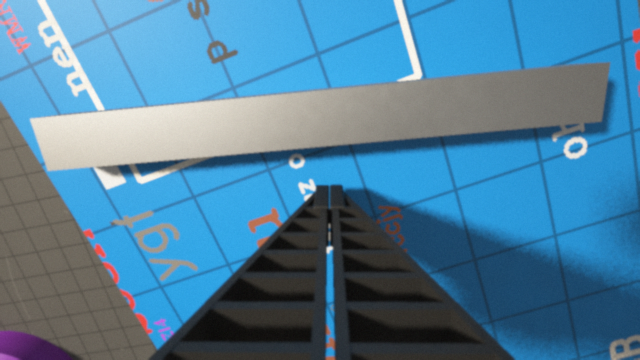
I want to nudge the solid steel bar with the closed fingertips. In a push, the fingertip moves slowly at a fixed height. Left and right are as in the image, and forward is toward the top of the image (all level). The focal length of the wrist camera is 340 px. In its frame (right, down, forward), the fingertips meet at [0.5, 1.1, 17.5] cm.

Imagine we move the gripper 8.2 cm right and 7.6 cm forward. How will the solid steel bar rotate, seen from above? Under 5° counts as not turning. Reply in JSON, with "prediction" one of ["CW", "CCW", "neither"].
{"prediction": "CCW"}
